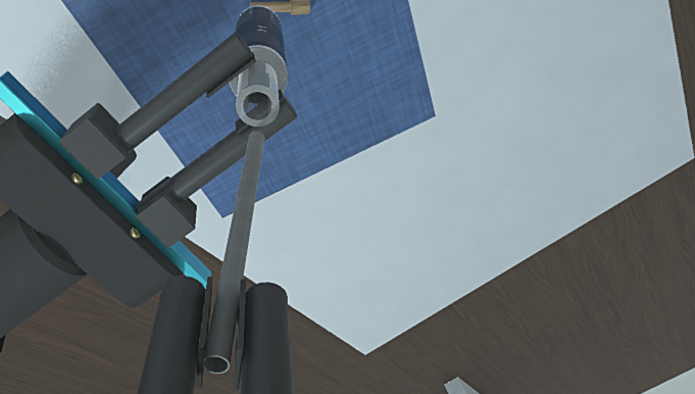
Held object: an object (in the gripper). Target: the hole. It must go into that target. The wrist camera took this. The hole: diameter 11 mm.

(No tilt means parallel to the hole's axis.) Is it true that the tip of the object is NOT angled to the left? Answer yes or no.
yes
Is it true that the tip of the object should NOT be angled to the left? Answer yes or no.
no
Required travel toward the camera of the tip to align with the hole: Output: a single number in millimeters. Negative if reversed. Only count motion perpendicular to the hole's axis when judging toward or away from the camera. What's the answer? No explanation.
12.3
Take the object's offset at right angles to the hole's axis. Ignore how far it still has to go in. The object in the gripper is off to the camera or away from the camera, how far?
Away from the camera, 12.3 mm.
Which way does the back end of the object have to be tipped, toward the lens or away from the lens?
Toward the lens
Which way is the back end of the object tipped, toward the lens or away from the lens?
Away from the lens
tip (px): [256, 138]
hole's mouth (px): [257, 106]
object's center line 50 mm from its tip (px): [243, 211]
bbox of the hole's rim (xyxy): [242, 91, 272, 120]
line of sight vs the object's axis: 27°
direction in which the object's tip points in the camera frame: [0.04, -0.60, 0.80]
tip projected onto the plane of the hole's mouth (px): [256, 136]
